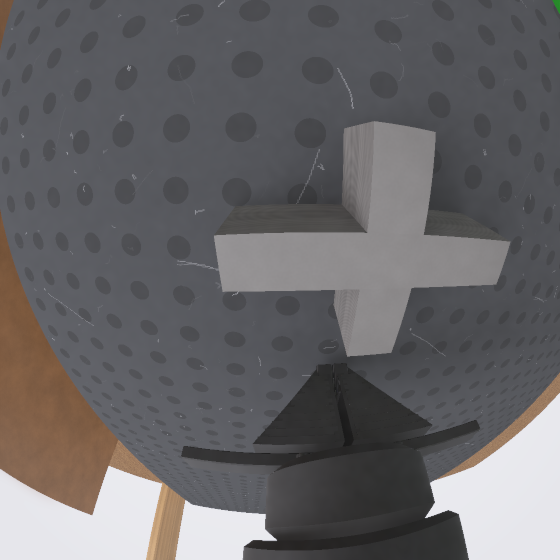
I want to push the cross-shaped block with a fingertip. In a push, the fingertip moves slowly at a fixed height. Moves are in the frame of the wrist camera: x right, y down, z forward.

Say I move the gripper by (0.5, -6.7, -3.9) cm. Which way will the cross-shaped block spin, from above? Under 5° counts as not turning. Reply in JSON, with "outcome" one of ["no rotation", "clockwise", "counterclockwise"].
{"outcome": "no rotation"}
